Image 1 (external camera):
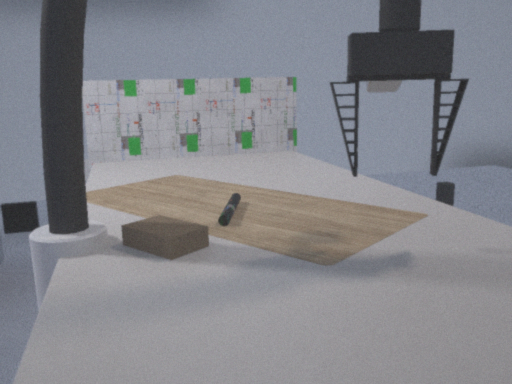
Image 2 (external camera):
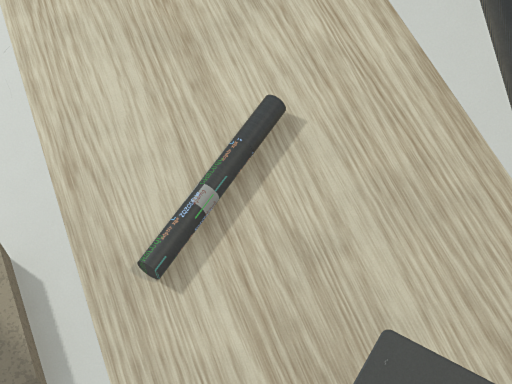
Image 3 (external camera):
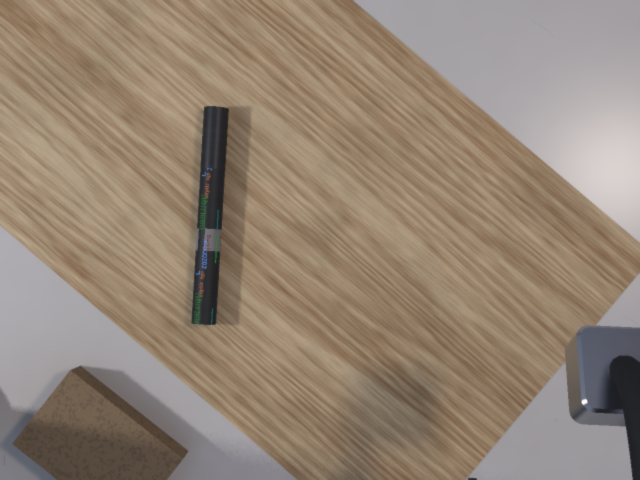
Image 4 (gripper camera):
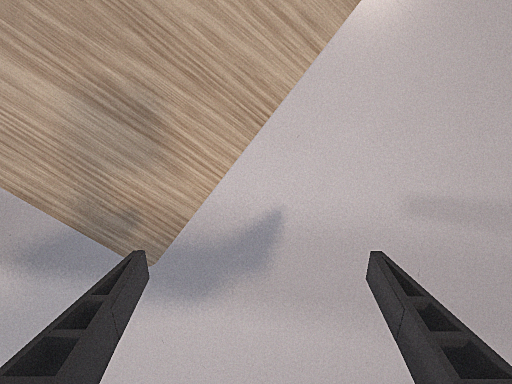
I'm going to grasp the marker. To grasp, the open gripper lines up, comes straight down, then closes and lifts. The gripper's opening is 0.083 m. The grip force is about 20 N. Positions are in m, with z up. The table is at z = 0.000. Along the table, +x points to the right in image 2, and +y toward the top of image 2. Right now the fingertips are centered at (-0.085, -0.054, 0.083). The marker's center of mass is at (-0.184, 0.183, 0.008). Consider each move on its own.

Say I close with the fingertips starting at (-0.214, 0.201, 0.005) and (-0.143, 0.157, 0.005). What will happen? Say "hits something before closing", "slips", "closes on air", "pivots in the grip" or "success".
success

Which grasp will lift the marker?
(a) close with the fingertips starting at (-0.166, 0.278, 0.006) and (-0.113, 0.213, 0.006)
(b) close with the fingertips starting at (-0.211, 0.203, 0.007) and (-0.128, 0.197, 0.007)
(b)

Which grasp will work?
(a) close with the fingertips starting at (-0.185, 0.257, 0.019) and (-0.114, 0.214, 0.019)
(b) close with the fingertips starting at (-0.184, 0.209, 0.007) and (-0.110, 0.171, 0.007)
(b)

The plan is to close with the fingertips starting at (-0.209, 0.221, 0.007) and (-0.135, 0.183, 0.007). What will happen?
It's held firmly, and lifts cleanly.

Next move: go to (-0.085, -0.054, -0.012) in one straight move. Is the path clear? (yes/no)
no

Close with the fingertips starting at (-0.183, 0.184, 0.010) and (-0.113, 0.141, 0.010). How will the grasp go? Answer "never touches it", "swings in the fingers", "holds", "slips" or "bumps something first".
bumps something first

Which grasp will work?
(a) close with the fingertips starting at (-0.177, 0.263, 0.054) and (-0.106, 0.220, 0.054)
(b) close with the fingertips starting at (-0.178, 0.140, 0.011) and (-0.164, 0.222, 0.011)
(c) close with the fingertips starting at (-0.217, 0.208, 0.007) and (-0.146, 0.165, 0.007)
(c)
